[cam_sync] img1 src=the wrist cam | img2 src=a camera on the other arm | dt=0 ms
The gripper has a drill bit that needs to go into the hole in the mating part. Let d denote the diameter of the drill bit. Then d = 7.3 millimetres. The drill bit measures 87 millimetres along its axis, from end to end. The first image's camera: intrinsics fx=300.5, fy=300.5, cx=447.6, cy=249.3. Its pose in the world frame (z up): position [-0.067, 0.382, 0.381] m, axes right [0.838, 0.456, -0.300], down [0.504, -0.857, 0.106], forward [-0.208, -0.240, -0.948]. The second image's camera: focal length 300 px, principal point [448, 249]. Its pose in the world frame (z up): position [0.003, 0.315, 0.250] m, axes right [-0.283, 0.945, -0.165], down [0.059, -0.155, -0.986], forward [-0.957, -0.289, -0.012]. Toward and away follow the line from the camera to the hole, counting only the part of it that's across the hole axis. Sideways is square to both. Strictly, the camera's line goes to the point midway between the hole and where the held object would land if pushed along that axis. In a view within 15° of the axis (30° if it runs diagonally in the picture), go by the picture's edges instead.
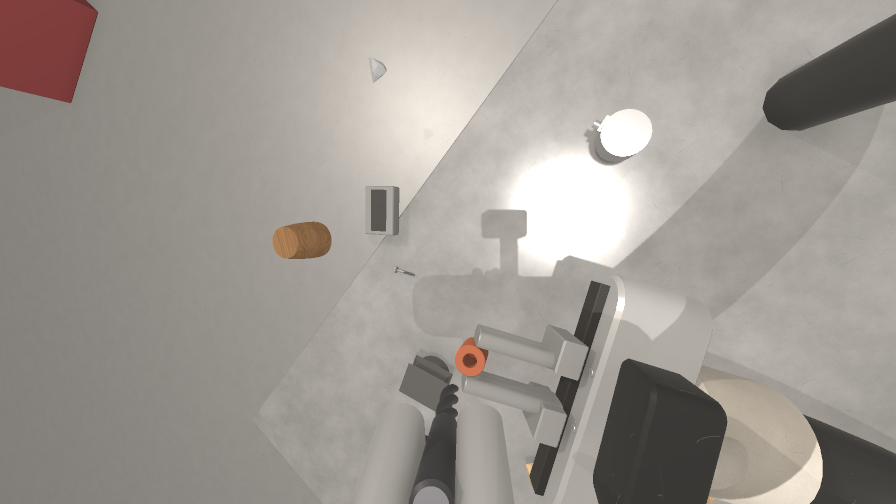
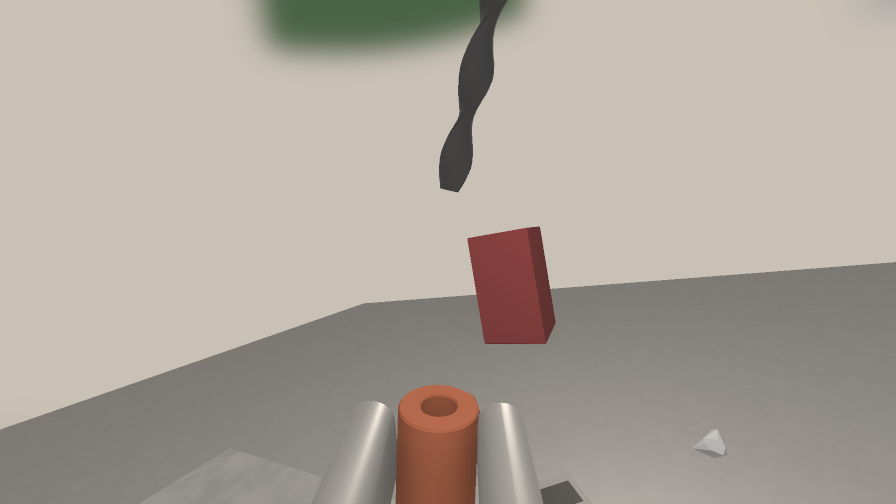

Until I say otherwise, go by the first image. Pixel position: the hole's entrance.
[469, 361]
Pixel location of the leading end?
[450, 389]
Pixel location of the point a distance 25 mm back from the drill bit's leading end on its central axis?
[448, 404]
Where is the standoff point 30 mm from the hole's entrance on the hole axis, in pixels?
[461, 378]
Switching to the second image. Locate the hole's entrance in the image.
[438, 404]
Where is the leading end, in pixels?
[449, 190]
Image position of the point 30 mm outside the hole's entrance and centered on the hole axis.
[443, 274]
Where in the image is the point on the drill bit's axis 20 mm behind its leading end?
[470, 97]
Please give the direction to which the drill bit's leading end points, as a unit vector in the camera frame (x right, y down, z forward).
[-0.23, 0.96, 0.17]
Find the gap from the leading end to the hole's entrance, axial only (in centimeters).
4.89
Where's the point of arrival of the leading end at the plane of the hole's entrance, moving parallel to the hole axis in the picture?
[441, 400]
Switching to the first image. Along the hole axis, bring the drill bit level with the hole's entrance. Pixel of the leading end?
[467, 359]
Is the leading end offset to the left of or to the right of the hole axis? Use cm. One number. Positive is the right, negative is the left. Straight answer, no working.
-0.19
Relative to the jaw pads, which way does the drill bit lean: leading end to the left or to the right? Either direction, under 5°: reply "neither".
neither
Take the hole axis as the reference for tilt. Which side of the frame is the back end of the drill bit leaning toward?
Right
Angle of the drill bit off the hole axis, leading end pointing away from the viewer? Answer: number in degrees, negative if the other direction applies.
13
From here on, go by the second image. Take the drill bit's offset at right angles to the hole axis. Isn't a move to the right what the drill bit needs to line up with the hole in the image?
No
